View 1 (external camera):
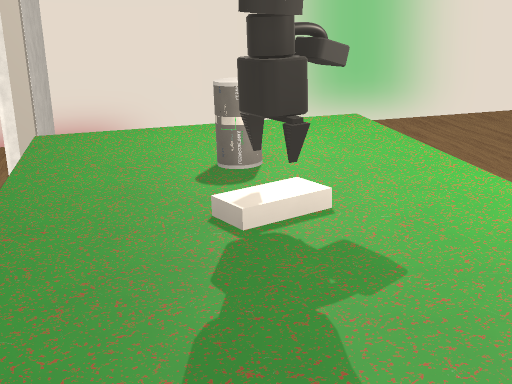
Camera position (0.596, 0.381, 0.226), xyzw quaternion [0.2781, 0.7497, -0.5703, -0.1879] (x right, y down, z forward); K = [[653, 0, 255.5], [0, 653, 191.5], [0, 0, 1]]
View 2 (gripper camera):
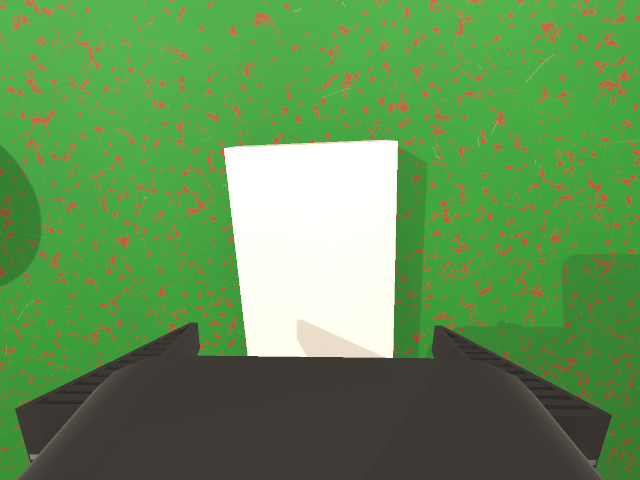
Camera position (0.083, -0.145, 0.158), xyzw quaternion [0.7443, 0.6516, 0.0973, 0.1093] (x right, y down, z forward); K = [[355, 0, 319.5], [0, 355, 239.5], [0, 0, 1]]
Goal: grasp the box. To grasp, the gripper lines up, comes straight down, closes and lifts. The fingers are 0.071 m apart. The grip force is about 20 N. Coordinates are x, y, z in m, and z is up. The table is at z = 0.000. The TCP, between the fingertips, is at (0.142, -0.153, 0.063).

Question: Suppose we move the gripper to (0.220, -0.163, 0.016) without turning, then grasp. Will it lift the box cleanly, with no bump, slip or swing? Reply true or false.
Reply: false

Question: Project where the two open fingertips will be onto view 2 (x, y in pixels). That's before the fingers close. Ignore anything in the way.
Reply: (246, 422) and (389, 424)

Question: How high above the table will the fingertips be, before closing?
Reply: 0.016 m
